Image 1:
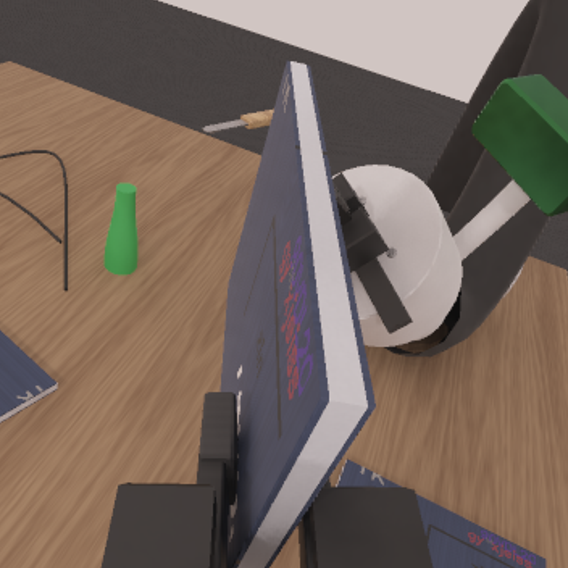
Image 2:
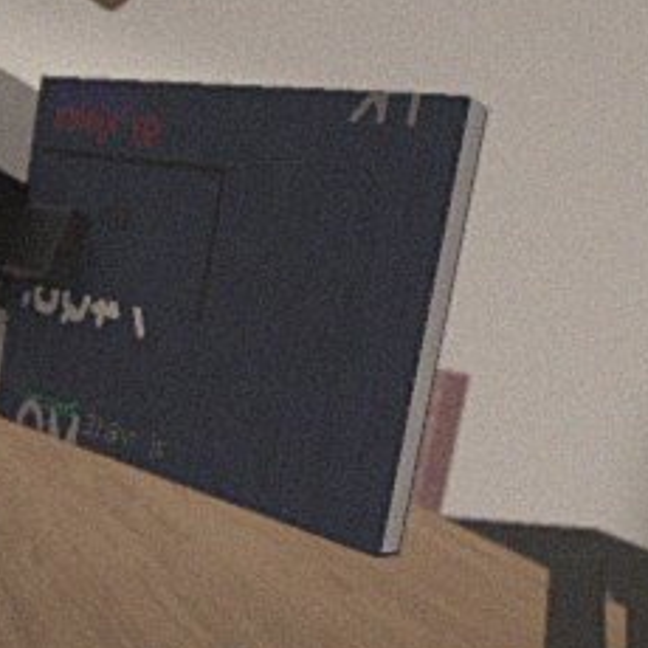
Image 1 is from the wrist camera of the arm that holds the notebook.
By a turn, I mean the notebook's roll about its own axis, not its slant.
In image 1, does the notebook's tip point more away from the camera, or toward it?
away
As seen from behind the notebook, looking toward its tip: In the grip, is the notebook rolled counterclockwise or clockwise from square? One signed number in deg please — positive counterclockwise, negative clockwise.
-14.6
